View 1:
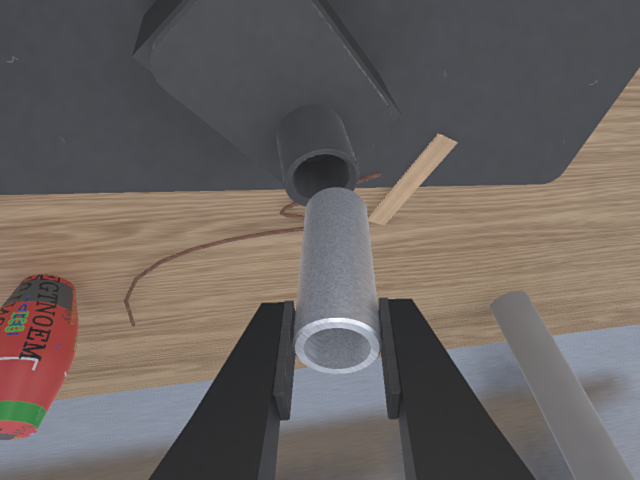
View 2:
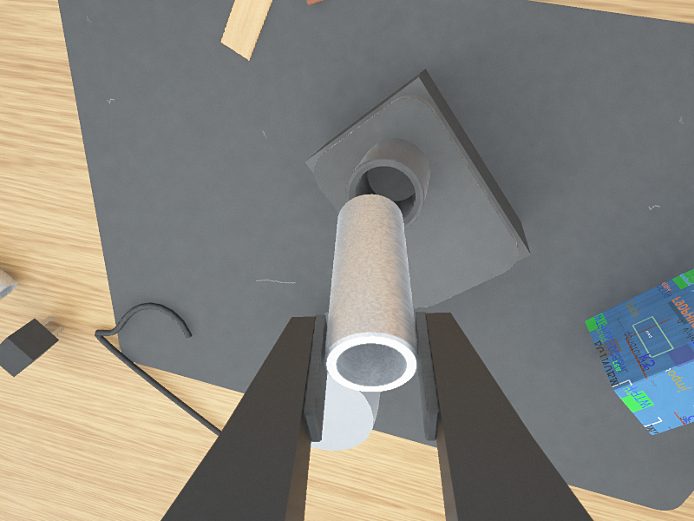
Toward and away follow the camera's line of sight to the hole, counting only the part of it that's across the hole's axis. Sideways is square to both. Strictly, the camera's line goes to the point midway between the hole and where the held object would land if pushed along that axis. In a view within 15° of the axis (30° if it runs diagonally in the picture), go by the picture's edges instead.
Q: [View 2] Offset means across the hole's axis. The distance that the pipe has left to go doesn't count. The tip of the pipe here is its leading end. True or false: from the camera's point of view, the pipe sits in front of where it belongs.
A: False

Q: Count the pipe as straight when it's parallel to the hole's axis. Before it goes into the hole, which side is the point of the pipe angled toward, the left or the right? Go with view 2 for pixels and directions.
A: It's angled toward the left.

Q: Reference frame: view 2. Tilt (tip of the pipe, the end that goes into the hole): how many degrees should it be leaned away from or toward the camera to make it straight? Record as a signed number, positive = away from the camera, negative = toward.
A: 6.4°

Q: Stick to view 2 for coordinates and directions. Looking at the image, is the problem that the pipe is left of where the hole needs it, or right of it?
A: It's left of it.

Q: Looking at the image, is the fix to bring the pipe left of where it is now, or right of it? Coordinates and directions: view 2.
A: The fix is to bring it right.

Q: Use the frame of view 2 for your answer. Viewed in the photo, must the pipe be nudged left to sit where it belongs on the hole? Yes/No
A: No
